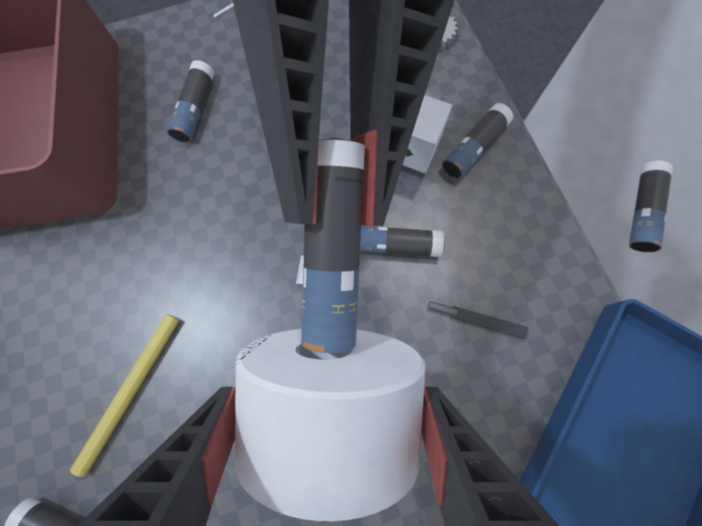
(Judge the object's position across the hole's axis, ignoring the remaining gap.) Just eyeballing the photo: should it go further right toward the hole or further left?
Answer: It should go further left.
